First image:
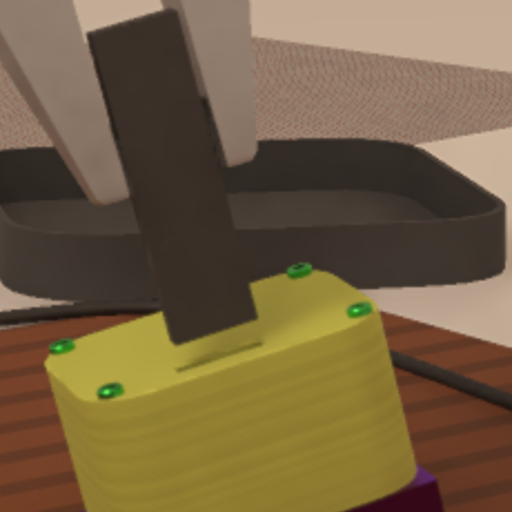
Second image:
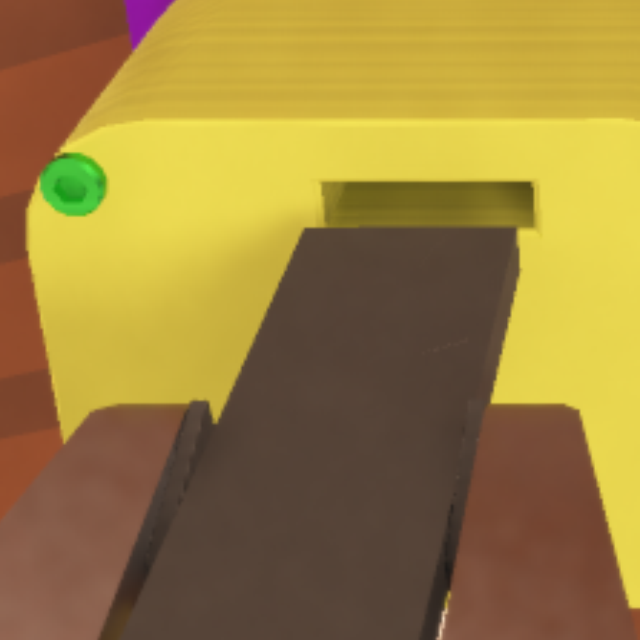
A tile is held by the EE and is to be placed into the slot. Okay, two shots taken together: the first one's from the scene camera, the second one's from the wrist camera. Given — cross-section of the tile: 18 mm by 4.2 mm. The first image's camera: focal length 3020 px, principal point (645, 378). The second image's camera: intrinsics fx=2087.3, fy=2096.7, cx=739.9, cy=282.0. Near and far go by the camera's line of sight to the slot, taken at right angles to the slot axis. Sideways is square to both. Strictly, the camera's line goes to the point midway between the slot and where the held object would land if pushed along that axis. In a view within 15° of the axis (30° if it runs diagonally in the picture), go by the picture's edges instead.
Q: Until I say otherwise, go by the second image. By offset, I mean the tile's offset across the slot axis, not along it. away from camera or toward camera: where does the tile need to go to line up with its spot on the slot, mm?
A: toward camera, 1.5 mm

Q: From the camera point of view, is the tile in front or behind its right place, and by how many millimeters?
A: Behind, 1.5 mm

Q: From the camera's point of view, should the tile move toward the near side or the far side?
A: Toward the near side.
